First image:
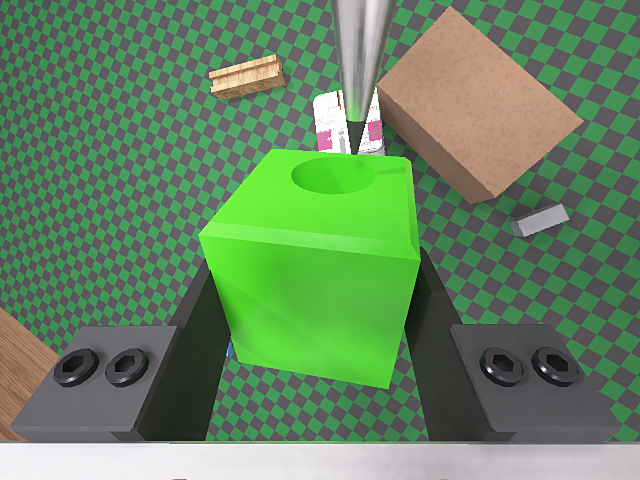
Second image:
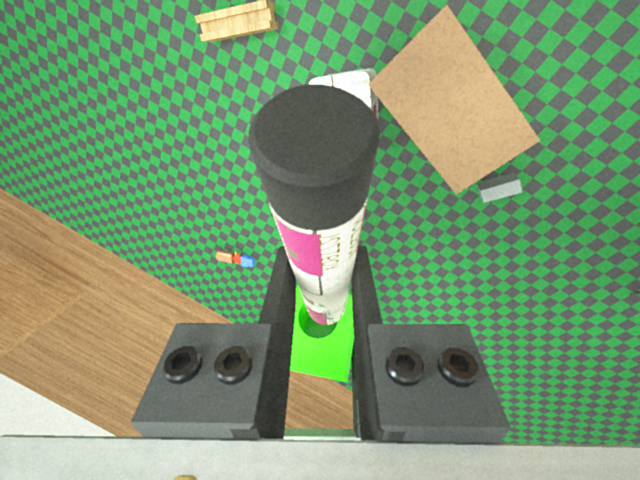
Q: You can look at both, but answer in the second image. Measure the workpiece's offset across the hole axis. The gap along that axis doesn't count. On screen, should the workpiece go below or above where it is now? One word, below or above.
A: above
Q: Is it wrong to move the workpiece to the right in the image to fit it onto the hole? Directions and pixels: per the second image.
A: Yes
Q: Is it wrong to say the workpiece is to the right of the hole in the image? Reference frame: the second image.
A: No
